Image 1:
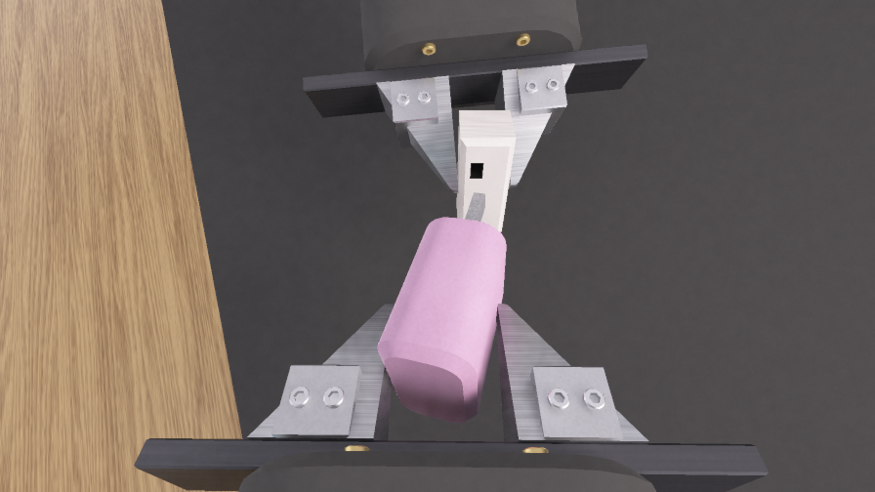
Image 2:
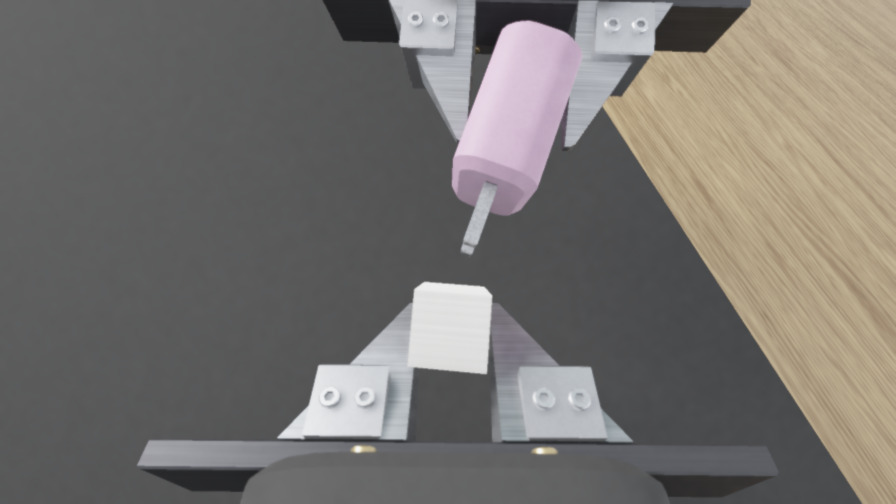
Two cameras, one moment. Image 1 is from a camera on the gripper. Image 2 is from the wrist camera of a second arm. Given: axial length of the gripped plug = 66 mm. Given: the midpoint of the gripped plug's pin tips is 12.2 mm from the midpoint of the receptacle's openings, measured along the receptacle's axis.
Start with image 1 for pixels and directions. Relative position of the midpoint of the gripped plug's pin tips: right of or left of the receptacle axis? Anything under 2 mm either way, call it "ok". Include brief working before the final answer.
Tip at [480, 221], receptacle at [475, 194]
Gap along the axis ≈ 12.2 mm
Pushed straight in, it lands at [478, 199]
Its miss has a component of 2.7 px right
Scale that way ≈ 2.6 px/mm
Offset = 2.7 / 2.6 = 1.0 mm
Final answer: ok
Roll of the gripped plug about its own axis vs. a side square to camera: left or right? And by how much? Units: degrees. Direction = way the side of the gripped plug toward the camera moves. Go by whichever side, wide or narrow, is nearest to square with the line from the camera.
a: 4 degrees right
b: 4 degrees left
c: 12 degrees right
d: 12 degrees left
d
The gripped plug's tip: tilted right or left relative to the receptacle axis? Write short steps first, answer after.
Tip at [480, 221]
50 mm back along its center line: [443, 341]
If it were straight, that would be at [490, 345]
The difference has a component of 46.2 px left
At about 3.49 px/mm, that's 46.2 / 3.49 = 13.2 mm
Its rear end leans asin(13.2 / 50) = 15° that way, so its tip points right
Final answer: right
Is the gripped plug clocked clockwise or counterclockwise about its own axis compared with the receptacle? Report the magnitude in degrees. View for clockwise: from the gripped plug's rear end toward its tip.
4 degrees counterclockwise
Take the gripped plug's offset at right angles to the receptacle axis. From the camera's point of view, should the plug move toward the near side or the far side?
Toward the near side.
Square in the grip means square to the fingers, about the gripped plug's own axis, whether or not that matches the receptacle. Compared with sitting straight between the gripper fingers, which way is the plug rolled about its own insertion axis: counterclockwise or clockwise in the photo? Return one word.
counterclockwise
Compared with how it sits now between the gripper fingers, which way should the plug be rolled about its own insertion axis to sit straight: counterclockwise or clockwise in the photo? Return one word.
clockwise
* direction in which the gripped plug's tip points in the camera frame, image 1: [0.28, -0.73, 0.62]
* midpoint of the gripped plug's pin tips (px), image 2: [467, 249]
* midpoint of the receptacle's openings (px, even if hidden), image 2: [468, 288]
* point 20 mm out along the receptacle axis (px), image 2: [473, 223]
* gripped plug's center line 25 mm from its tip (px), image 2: [493, 177]
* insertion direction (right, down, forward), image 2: [-0.08, 0.99, -0.12]
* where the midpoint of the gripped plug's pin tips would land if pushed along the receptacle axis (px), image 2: [464, 288]
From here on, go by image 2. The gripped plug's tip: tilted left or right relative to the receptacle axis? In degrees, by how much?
15 degrees left
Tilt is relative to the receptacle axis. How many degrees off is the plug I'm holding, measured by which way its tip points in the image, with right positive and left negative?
-15°
